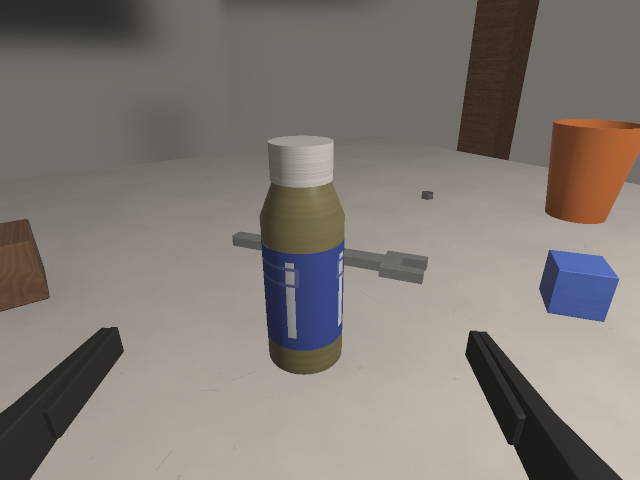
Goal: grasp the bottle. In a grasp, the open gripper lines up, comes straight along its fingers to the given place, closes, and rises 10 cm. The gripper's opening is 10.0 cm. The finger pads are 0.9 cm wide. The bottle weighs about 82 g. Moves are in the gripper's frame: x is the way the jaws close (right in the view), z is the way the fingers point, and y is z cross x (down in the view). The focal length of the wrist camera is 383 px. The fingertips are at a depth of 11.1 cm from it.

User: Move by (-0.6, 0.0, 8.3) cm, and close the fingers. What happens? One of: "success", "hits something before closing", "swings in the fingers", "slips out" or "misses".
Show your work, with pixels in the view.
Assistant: Open fingertips: (192, 230) and (397, 230)
Their height above the table: 6.7 cm
Way in: clear.
The fingers overlap it by 2.6 cm from their tips.
Width at the pads: 3.8 cm
Once gripped, the pads press on it head-on.
Weight: about 82 g
Center of mass: (303, 267)
The pads can hold that.
Answer: success
